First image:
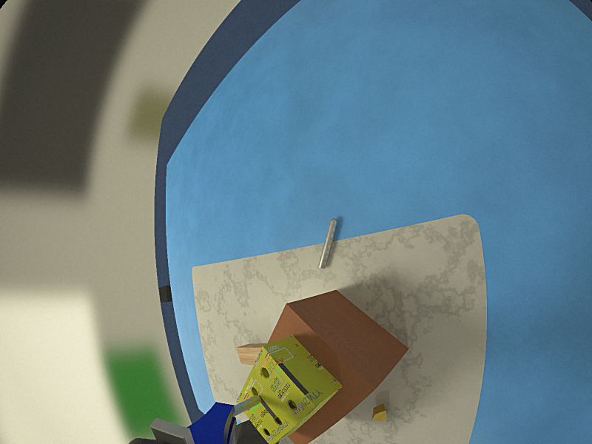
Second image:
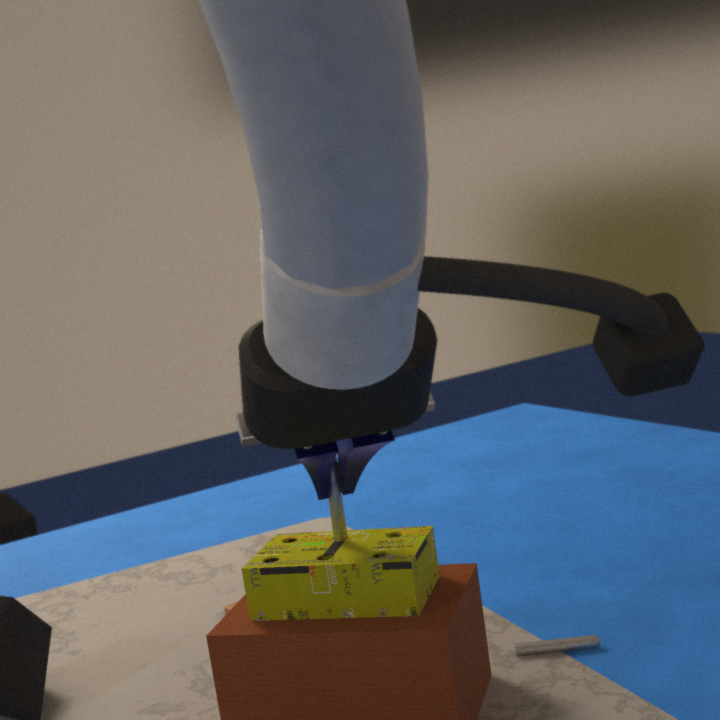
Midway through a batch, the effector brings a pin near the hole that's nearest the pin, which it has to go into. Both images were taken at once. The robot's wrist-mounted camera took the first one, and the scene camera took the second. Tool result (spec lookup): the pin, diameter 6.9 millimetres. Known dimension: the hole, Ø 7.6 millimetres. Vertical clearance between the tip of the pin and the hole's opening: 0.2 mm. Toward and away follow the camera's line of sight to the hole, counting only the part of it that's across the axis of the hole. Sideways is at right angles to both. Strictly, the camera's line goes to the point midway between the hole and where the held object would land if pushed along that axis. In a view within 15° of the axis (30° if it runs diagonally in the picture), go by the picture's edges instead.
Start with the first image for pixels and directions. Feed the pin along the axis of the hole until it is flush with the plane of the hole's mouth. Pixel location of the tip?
x=260, y=397

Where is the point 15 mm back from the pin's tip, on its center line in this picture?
x=243, y=406

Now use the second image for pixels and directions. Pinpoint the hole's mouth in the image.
x=341, y=537

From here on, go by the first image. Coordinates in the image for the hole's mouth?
x=254, y=391

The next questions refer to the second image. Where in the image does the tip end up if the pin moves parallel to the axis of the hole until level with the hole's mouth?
x=341, y=541

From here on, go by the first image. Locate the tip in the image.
x=260, y=397

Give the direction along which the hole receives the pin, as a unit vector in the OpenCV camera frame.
[0.68, 0.03, 0.73]

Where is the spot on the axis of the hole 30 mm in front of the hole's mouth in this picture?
x=218, y=406

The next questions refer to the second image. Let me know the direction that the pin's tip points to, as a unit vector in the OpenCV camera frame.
[0.13, 0.97, 0.20]

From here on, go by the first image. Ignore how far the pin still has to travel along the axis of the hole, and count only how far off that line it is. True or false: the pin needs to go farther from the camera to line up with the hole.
True

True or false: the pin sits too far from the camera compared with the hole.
False

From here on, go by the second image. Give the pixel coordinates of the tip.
x=341, y=541

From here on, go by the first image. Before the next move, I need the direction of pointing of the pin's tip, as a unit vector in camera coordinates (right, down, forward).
[0.64, 0.03, 0.77]

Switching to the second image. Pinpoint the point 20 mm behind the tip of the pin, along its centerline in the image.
x=336, y=503

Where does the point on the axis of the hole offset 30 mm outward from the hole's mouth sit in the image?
x=332, y=479

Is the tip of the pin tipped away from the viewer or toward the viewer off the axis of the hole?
Away

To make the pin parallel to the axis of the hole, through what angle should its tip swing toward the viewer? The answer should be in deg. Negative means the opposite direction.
3
